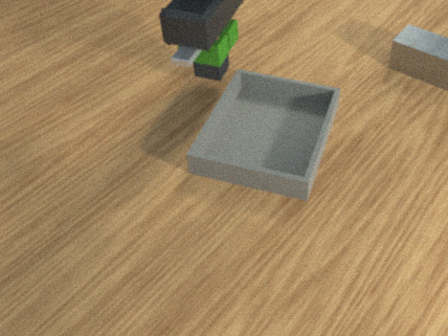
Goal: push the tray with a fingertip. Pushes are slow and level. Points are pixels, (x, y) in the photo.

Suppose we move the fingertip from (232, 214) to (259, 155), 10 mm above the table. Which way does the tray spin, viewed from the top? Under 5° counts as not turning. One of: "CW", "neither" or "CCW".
neither
